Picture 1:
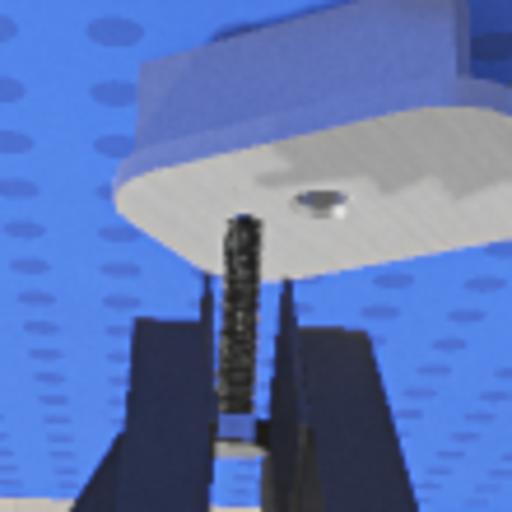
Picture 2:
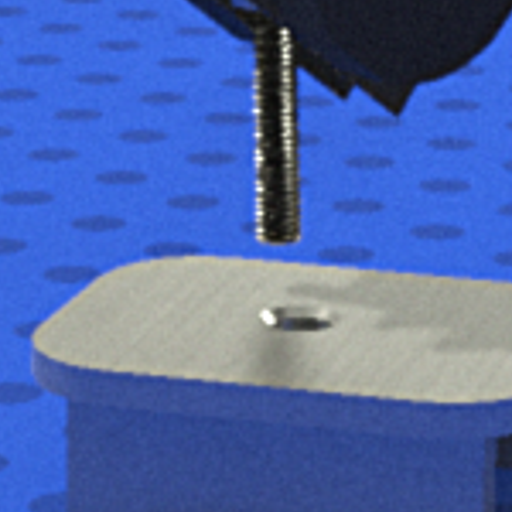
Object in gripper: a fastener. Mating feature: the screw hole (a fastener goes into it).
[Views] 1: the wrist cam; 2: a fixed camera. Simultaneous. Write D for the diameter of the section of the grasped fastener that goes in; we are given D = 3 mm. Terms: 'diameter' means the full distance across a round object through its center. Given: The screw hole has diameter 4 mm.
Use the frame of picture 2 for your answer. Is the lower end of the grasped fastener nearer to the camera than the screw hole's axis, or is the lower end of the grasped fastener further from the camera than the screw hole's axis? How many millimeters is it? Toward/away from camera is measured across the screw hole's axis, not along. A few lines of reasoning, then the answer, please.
Picture 2: leading end at (279, 239), screw hole at (301, 318)
Picture 1: leading end at (244, 221), screw hole at (321, 204)
Let g be the gap along the axis, d the offset away from picture 2's camera, and s the offset to the right in picture 2
s ≈ -1.4 mm
In picture 2 it looks 5.0 mm out along the axis: 0.95 g + 0.31 d = 5.0
In picture 1 it looks -5.7 mm across the axis (right is positive): -0.69 d + 0.73 s = -5.7
Solving: g = 3.1 mm, d = 6.8 mm
So: Further, 6.8 mm
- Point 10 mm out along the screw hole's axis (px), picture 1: (321, 326)
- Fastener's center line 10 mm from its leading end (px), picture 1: (238, 348)
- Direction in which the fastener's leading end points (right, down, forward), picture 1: [0.07, -0.94, 0.33]
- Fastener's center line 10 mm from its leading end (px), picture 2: (276, 88)
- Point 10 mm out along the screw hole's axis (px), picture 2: (302, 163)
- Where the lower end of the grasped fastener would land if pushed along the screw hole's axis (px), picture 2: (279, 285)
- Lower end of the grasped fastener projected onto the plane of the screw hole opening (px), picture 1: (245, 183)
